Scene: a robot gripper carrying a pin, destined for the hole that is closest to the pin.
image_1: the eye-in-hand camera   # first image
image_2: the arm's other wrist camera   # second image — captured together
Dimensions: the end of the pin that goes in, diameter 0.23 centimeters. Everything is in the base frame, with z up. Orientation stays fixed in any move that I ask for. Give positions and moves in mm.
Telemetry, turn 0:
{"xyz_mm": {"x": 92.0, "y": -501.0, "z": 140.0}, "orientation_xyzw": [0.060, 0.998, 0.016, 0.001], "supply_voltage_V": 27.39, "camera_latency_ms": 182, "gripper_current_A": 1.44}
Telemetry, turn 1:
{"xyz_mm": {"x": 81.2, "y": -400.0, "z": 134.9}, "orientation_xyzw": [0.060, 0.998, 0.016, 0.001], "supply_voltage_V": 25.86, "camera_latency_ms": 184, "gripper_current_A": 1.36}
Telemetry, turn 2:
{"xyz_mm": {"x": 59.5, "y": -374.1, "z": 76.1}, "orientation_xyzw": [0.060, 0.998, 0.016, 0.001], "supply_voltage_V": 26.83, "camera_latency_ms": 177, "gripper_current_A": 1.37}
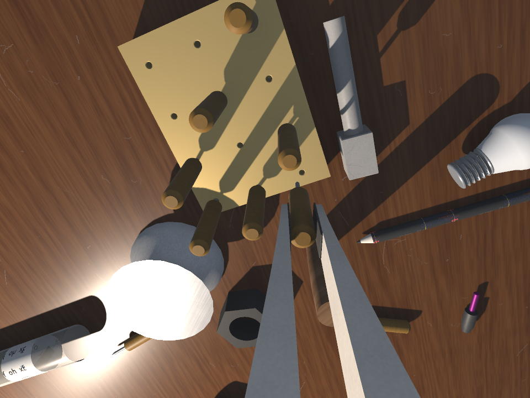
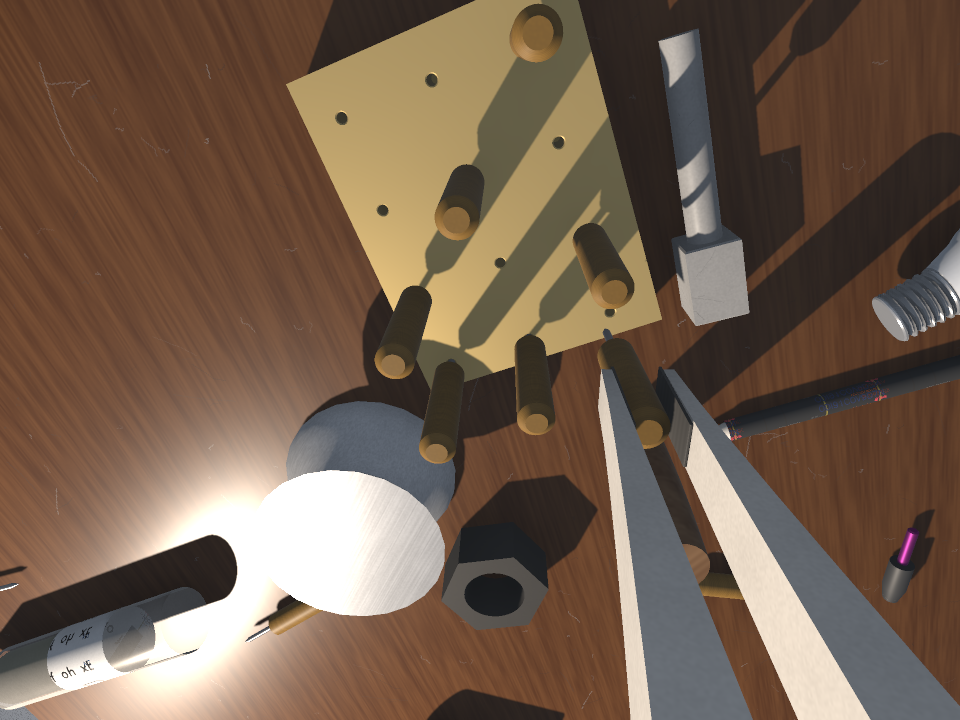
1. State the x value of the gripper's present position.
59.5

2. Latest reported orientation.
[0.060, 0.998, 0.016, 0.001]
